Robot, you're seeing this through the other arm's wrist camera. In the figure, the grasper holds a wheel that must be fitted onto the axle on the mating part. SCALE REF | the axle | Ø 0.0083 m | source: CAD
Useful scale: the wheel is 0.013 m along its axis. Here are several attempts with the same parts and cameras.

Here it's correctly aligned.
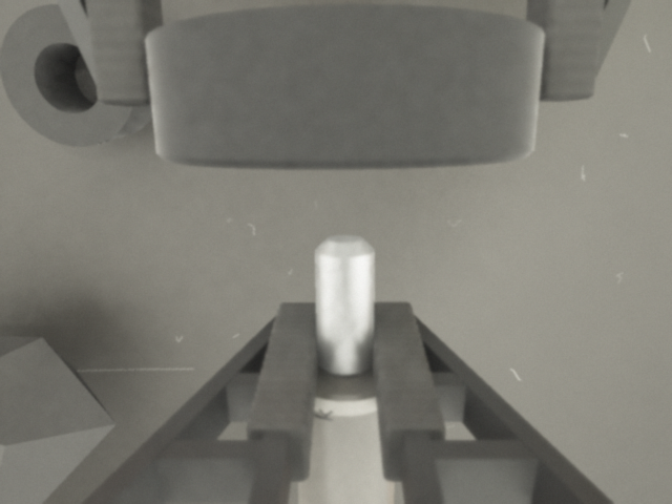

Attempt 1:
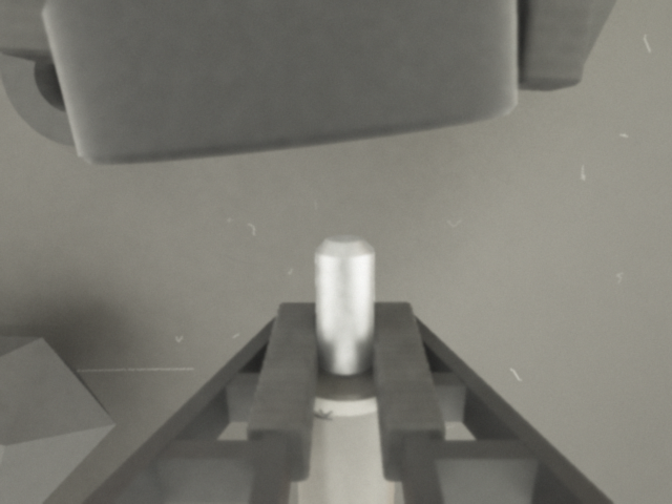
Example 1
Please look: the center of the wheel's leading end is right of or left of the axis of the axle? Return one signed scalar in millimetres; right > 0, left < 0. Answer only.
-5

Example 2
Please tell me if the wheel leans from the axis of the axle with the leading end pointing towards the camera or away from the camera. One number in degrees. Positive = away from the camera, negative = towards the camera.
2

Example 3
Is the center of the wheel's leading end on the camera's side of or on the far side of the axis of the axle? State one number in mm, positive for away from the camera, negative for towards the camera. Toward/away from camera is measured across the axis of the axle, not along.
-8
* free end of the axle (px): (344, 238)
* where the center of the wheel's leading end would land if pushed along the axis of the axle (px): (305, 253)

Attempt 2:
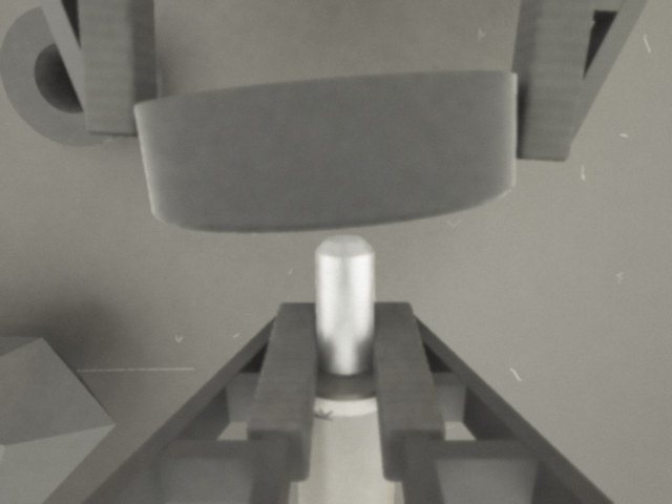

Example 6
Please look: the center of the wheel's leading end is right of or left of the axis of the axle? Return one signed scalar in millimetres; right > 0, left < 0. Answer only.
-1

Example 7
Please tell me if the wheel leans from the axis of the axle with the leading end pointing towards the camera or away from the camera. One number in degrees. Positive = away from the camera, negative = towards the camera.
0

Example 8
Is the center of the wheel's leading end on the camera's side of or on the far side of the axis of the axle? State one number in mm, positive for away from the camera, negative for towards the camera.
1
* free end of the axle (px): (344, 238)
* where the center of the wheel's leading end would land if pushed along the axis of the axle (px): (334, 237)

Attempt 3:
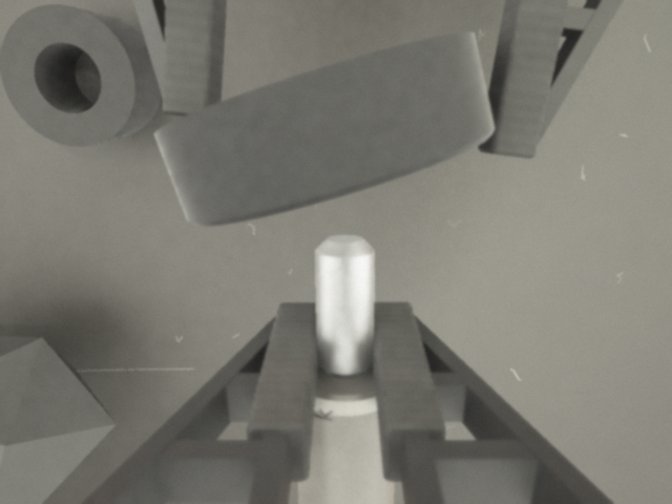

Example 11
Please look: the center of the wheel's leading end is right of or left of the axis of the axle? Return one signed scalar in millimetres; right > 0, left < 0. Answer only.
-1

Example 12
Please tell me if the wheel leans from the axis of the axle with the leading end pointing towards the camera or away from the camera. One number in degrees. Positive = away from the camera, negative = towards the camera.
0

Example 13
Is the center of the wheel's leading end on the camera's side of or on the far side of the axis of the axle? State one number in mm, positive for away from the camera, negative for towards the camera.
10
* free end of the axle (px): (344, 238)
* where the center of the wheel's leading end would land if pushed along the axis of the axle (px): (339, 225)

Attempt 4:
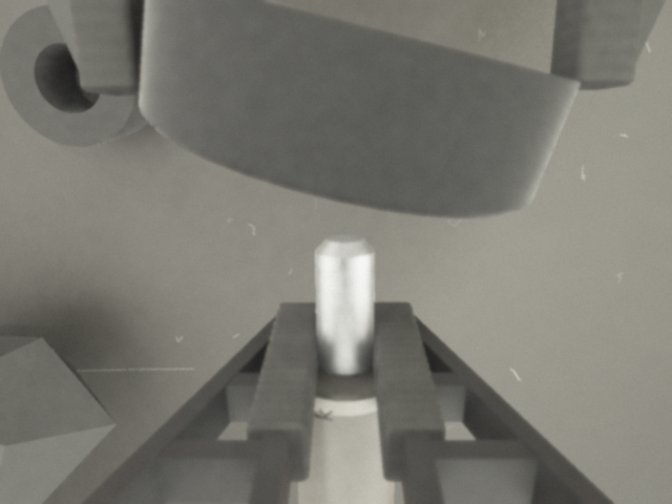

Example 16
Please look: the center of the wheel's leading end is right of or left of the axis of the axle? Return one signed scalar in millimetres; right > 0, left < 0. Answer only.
0

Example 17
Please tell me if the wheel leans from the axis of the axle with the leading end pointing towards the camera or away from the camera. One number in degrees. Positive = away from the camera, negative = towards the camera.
10

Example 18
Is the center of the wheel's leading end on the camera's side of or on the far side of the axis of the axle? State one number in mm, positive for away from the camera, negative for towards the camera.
-4
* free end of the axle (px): (344, 238)
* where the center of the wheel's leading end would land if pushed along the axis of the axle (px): (342, 245)

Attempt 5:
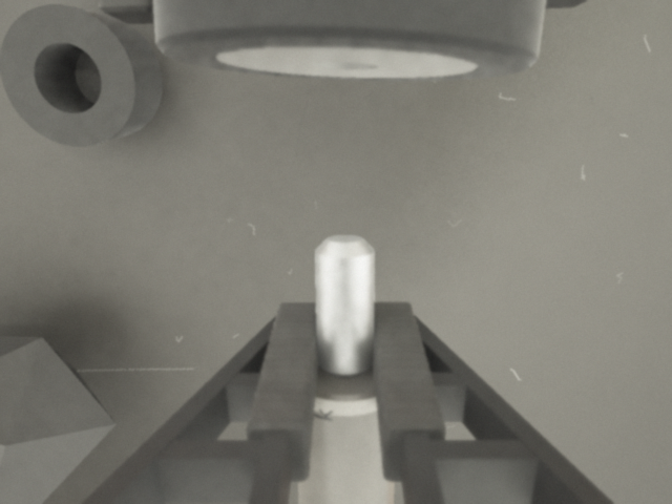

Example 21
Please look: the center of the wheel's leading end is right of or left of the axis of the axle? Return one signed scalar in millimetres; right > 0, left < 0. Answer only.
0

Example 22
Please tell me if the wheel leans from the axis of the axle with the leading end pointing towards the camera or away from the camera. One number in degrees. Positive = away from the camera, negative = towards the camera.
0

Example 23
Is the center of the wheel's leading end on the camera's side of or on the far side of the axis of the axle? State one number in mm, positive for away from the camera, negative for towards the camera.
2
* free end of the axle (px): (344, 238)
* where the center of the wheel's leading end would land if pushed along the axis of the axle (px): (346, 235)

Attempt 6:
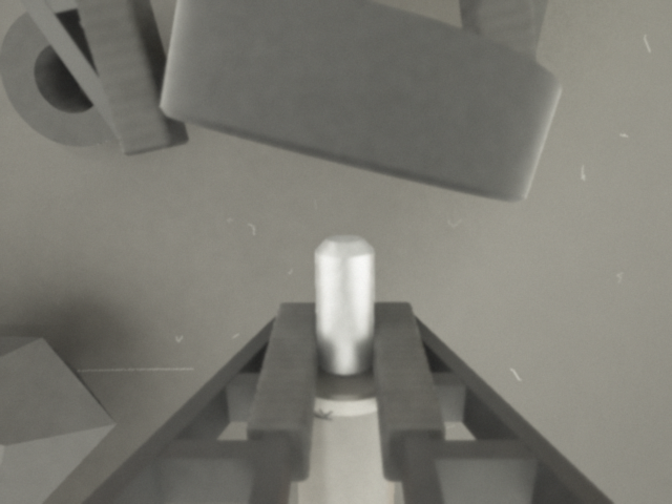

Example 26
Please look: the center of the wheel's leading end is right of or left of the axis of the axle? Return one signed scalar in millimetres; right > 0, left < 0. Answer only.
0

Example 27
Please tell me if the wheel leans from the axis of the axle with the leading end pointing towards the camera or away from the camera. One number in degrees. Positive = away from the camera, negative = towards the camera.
-2

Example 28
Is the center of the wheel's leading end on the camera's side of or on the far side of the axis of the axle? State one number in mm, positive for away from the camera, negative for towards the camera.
0
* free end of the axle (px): (344, 238)
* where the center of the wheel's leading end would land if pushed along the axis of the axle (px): (344, 238)

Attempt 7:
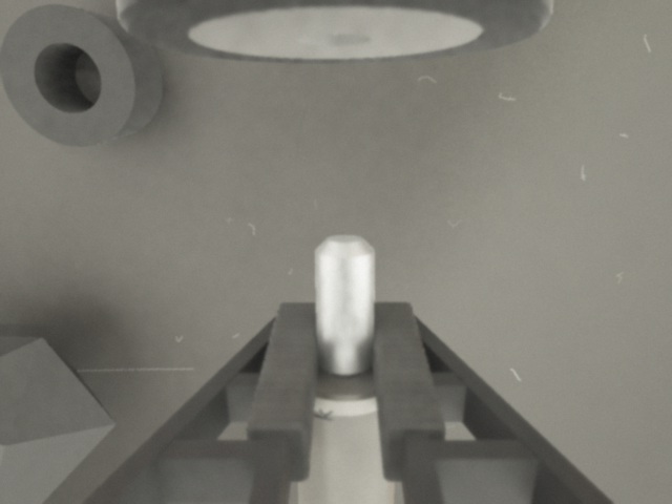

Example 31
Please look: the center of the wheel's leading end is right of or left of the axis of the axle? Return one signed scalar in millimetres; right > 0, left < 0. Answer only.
-1

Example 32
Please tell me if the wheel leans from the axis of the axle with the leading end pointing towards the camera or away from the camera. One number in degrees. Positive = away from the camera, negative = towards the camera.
0

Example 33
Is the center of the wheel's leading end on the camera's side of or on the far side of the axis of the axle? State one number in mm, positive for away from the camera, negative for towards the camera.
-4
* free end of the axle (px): (344, 238)
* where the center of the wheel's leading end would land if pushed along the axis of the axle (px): (337, 246)
